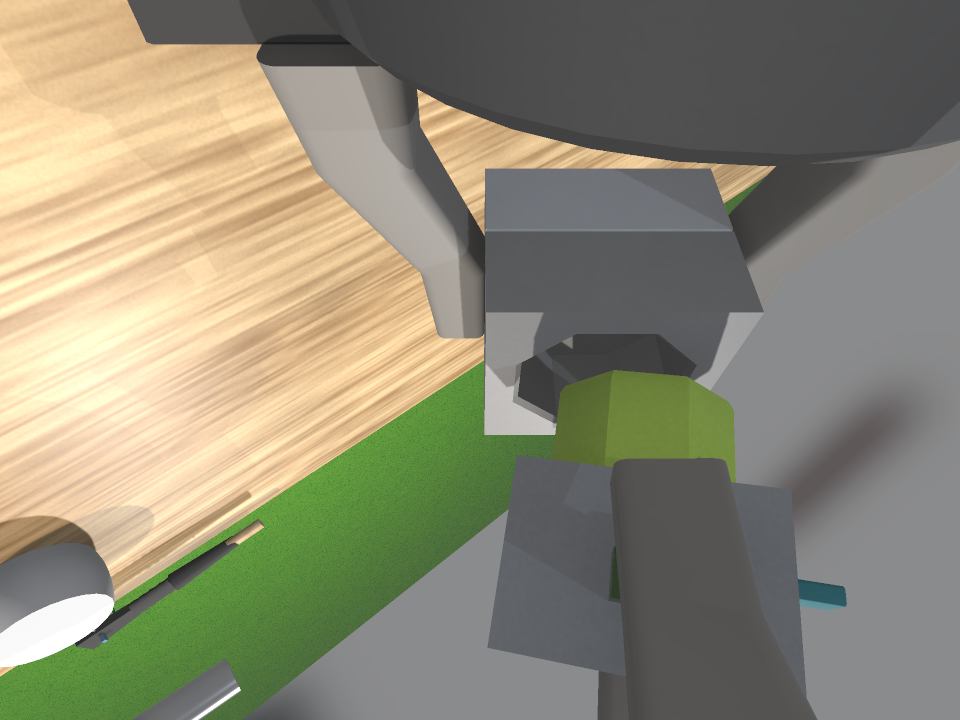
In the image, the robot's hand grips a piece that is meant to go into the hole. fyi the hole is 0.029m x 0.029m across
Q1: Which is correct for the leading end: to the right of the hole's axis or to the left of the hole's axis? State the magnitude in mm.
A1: right, 6.5 mm
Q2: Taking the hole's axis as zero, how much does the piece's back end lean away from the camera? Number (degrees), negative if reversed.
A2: 4
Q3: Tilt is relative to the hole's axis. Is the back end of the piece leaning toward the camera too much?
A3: No
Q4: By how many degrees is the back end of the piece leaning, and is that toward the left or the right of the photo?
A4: 12°, toward the left.
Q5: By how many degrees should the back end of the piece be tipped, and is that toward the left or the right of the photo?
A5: 12°, toward the right.
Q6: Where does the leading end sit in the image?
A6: (640, 406)
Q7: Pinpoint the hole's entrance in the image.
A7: (599, 384)
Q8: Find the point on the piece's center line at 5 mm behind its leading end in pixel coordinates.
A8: (639, 432)
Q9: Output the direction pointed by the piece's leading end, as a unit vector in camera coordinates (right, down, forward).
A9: [0.18, -0.88, 0.44]
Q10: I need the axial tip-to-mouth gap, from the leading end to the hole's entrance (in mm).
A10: 4.6 mm
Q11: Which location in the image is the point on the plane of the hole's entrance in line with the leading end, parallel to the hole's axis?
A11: (636, 383)
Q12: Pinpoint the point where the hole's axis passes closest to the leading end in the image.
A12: (602, 407)
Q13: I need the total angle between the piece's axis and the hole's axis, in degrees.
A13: 13°
